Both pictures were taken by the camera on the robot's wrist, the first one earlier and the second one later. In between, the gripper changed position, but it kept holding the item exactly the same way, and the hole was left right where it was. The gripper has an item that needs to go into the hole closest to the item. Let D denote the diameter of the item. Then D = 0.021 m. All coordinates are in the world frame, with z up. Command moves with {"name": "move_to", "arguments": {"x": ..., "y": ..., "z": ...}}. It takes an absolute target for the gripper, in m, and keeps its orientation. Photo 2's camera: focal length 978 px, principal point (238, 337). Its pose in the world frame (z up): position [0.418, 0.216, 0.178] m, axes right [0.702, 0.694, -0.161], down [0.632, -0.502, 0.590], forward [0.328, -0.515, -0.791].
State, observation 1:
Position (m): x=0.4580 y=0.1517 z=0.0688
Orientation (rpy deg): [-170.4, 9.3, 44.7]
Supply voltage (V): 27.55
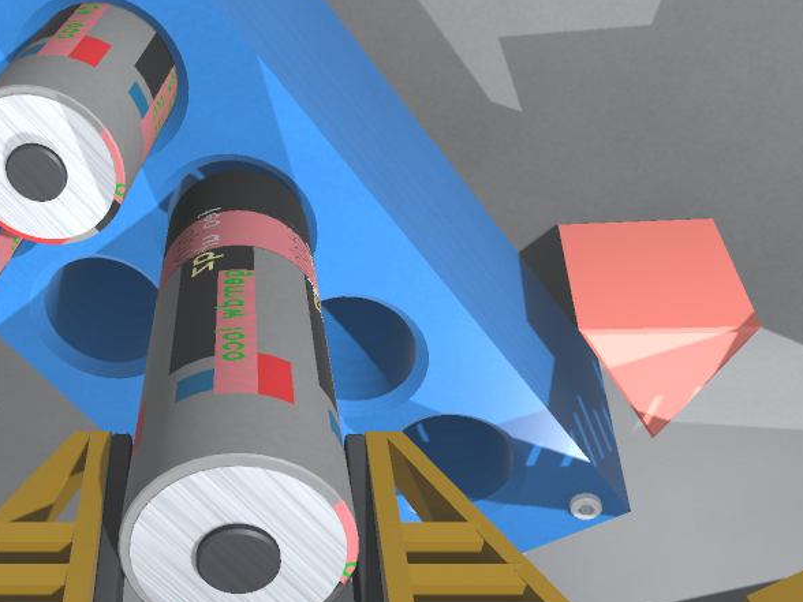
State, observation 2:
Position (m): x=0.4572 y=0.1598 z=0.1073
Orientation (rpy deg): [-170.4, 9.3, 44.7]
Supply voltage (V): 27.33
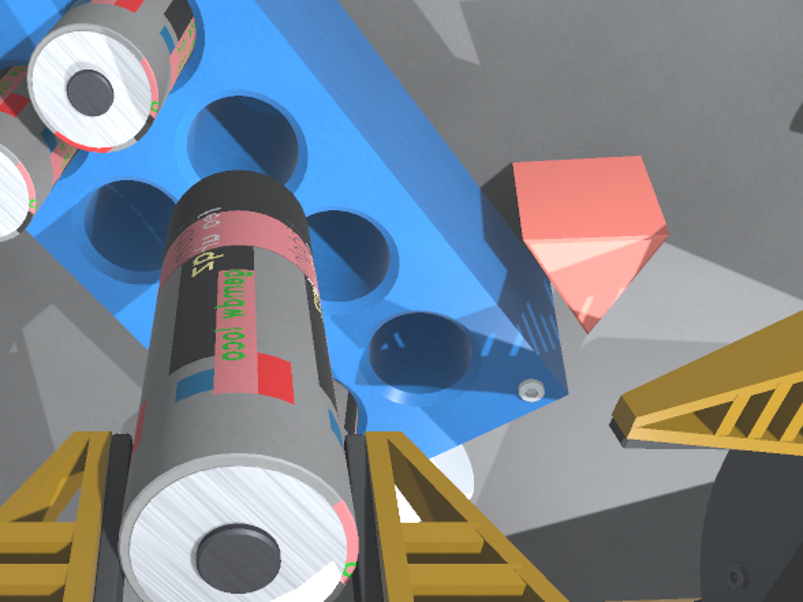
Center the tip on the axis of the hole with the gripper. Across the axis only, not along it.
{"name": "move_to", "arguments": {"x": 0.4575, "y": 0.1507, "z": 0.1073}}
